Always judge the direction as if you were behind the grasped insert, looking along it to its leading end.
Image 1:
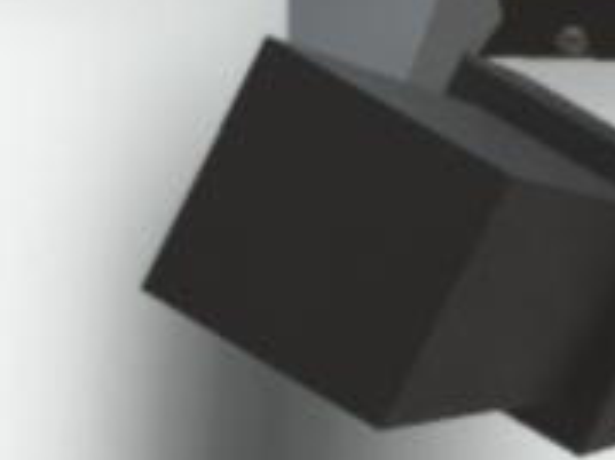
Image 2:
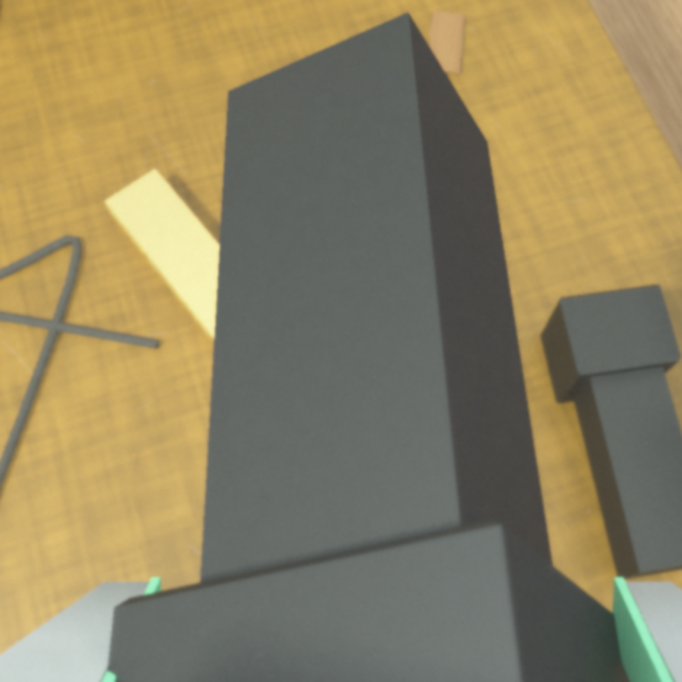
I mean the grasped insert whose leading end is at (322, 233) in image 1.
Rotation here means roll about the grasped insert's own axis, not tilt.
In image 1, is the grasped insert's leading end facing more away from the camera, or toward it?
toward
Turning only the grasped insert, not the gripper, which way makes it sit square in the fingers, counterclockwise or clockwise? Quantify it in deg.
26.7 deg clockwise
